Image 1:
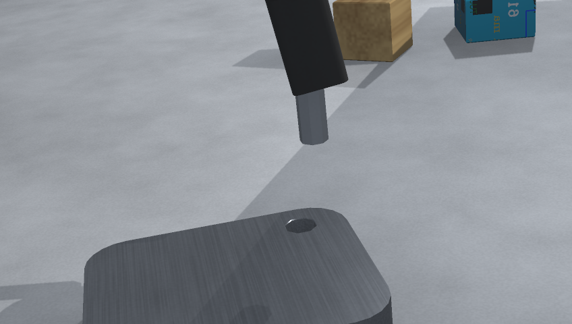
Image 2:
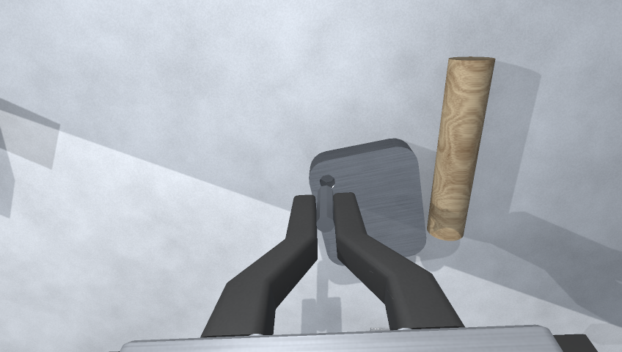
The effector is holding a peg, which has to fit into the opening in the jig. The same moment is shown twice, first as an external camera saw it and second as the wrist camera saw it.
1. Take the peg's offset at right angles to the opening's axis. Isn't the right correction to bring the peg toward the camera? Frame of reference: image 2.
No
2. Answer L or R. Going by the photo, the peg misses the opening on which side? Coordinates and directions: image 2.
L
